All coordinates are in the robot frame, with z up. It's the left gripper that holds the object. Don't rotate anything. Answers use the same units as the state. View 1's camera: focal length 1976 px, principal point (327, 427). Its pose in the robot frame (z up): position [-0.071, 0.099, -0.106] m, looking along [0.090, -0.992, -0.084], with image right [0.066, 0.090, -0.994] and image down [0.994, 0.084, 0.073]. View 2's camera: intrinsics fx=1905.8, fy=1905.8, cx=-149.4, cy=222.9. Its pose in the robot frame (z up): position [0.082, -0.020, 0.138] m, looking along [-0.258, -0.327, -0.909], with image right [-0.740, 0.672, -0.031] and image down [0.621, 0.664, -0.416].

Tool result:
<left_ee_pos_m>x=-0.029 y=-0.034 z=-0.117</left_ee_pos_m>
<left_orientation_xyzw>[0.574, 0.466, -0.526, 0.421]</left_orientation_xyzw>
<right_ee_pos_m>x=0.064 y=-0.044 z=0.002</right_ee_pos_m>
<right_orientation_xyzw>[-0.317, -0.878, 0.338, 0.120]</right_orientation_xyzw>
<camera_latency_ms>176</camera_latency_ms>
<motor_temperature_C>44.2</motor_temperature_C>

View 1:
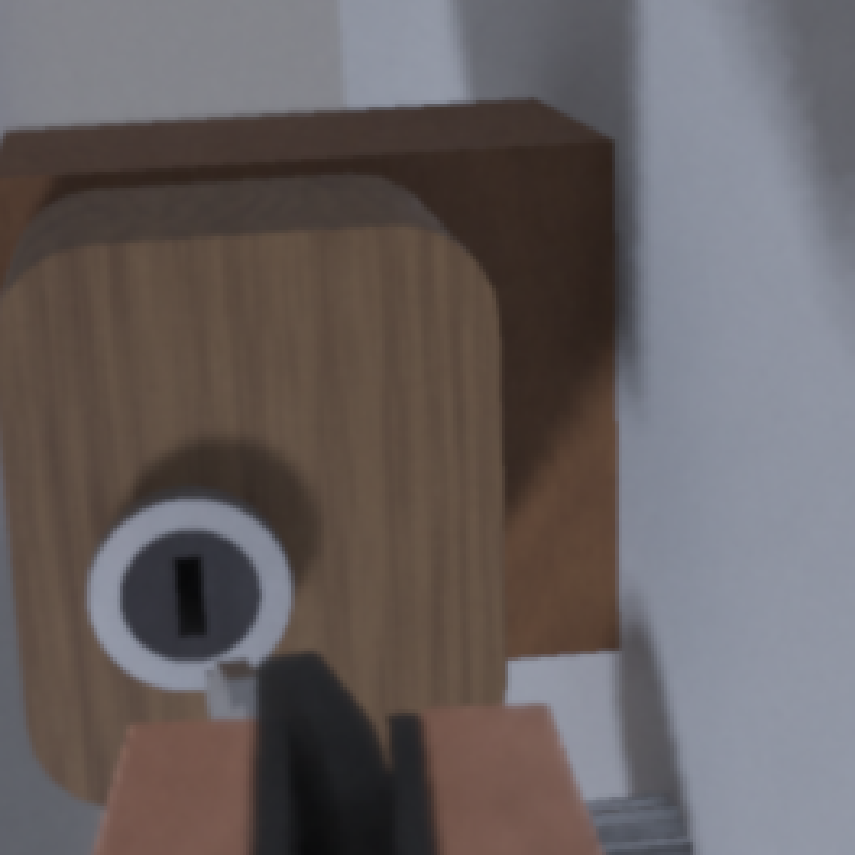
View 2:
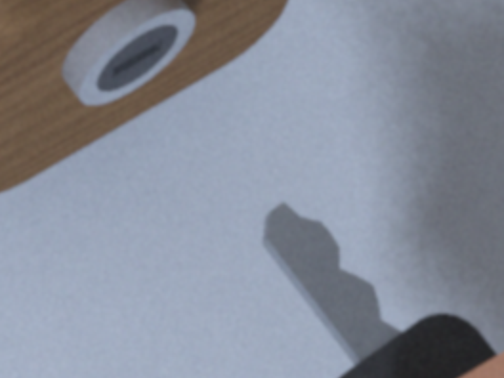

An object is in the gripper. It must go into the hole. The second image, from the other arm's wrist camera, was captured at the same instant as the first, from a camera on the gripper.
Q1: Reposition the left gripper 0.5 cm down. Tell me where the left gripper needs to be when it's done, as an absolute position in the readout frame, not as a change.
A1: x=-0.029 y=-0.034 z=-0.122
